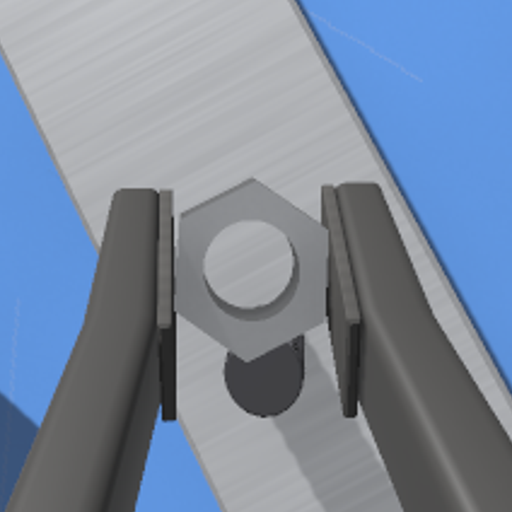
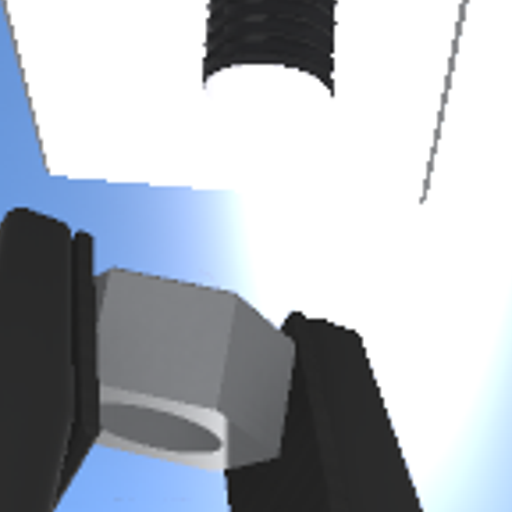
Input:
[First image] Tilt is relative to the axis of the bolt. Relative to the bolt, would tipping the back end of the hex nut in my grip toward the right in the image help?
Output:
No

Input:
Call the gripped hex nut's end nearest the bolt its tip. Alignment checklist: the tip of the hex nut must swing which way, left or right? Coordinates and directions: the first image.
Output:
right

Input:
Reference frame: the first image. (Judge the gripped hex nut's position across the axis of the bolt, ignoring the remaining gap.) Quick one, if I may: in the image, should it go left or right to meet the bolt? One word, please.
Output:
right

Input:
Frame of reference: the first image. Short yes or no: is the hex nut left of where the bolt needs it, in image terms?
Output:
Yes

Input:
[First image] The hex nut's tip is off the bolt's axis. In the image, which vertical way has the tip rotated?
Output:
Down

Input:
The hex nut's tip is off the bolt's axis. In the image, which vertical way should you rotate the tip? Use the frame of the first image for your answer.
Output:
Up

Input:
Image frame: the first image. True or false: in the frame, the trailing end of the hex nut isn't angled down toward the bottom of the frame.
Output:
True

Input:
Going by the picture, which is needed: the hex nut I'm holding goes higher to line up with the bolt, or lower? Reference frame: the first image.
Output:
lower
